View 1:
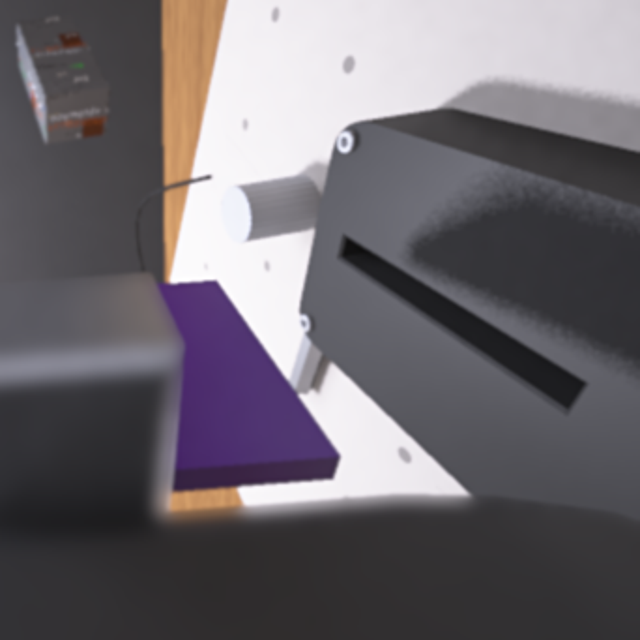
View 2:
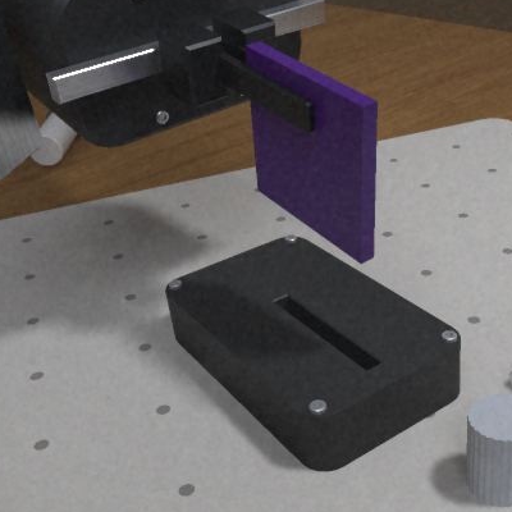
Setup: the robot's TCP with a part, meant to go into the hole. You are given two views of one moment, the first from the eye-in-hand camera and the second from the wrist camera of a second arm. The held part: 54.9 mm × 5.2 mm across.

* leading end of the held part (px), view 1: (262, 356)
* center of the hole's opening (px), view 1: (431, 305)
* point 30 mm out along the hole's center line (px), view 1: (302, 332)
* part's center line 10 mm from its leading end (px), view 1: (213, 360)
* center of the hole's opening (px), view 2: (324, 329)
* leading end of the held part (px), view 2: (312, 222)
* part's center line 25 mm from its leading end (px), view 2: (309, 155)
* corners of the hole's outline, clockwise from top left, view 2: (273, 300), (287, 294), (381, 361), (366, 369)
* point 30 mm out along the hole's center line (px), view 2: (317, 254)
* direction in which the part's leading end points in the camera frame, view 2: [0.01, 0.79, 0.62]
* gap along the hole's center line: 40 mm
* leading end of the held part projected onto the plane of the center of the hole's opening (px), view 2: (322, 324)
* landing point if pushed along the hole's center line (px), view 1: (441, 317)
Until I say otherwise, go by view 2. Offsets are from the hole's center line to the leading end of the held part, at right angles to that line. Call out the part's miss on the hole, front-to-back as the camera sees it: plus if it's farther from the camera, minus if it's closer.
+3 mm
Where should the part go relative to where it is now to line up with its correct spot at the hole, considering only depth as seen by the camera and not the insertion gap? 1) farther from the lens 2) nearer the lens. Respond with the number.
2
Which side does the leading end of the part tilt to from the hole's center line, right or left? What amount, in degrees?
3 degrees left
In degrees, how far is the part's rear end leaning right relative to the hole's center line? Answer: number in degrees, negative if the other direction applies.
3
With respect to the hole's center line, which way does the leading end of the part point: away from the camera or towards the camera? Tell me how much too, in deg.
8 degrees away
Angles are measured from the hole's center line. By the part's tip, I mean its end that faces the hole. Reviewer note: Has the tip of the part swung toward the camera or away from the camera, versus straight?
The tip has swung 8° away from the camera.
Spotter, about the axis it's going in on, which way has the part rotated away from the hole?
Counterclockwise
